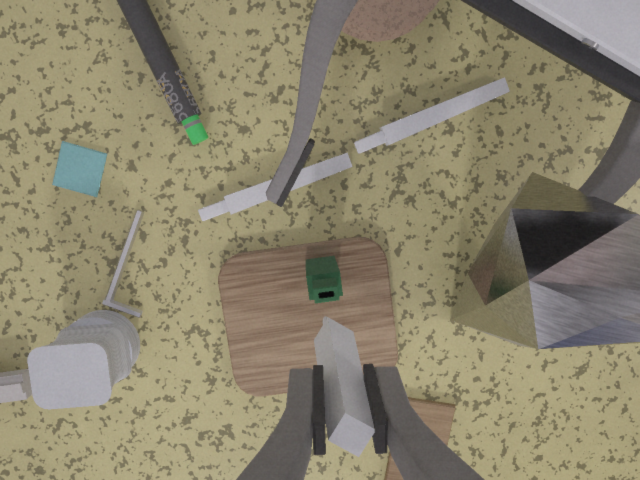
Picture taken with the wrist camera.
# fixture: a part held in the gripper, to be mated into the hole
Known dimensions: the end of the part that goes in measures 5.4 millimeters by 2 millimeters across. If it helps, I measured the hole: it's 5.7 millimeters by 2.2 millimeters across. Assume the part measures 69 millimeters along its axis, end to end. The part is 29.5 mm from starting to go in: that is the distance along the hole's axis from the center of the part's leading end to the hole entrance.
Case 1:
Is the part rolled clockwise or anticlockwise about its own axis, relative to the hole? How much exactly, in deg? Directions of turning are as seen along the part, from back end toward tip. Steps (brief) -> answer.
Across its tip, its midline runs from (323, 318) to (338, 326)
Matched to the hole, that would run from (322, 323) to (340, 321)
So it's rolled about 38° clockwise
Answer: Clockwise, 38 degrees

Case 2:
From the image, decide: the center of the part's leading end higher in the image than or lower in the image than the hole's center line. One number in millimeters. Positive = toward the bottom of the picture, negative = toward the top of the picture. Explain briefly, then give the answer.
Tip at (331, 322), hole at (326, 294)
Gap along the axis ≈ 29.5 mm
Pushed straight in, it lands at (326, 298)
Its miss has a component of 3.8 px toward the bottom of the picture
Scale that way ≈ 2.78 px/mm
Offset = 3.8 / 2.78 = 1.4 mm
Answer: 1.4

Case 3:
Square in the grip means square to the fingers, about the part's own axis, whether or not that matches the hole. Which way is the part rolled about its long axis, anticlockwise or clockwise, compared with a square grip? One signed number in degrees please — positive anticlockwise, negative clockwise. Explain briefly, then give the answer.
Across its tip, its midline runs from (323, 318) to (338, 326)
Square in the fingers, that would run from (322, 322) to (340, 322)
So it's rolled about 32° clockwise
Answer: -32

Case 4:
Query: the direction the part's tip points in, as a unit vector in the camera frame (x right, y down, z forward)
[-0.03, -0.14, 0.99]

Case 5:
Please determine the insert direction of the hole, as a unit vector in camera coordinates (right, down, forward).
[-0.03, -0.14, 0.99]

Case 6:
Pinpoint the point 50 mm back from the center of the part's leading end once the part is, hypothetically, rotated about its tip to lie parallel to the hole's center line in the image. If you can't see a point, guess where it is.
(343, 391)

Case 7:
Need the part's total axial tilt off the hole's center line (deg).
0 degrees
